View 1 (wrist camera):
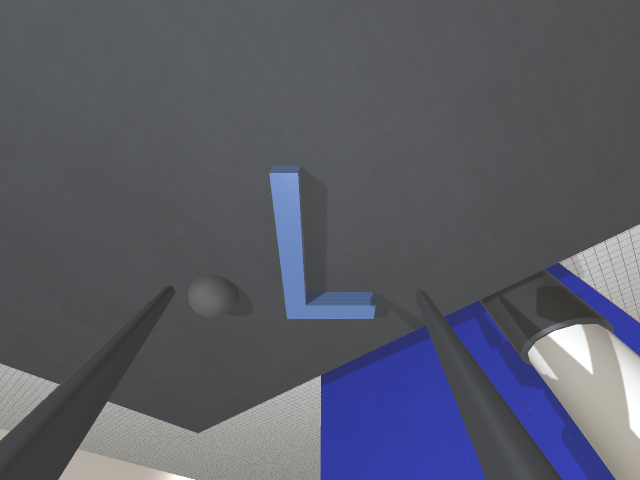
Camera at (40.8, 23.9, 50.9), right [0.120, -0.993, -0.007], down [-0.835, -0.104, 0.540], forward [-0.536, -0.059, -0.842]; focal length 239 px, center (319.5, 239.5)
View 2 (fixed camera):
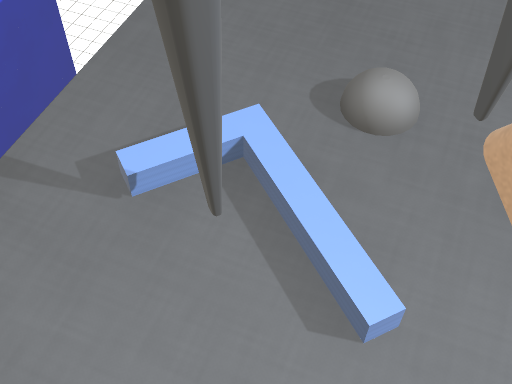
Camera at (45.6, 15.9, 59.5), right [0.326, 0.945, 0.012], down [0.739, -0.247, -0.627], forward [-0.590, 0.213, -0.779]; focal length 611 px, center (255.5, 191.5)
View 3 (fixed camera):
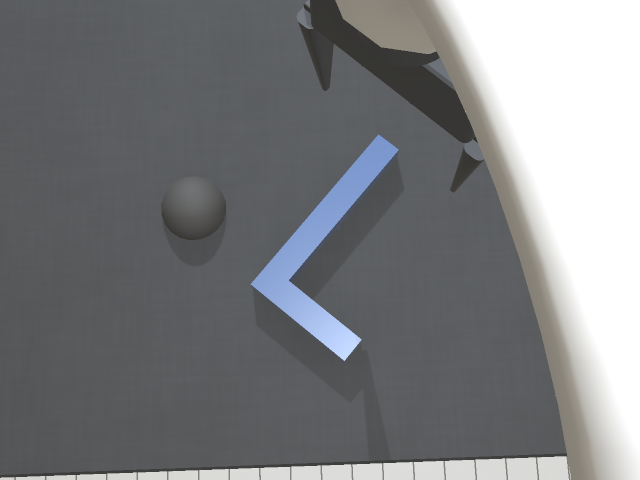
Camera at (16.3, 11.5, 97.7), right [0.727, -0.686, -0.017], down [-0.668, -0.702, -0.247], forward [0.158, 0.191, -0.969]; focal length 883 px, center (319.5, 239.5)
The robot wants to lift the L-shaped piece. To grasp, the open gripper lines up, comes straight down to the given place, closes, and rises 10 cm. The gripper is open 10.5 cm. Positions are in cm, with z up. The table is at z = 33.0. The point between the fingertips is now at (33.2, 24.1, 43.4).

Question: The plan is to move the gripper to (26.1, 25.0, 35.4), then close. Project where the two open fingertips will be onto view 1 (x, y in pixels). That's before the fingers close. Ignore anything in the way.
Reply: (228, 282) and (348, 284)

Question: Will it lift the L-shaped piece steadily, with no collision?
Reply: No.

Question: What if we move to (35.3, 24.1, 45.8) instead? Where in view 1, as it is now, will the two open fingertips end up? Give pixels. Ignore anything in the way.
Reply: (117, 295) and (466, 301)

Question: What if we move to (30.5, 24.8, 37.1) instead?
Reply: (217, 253) and (365, 255)
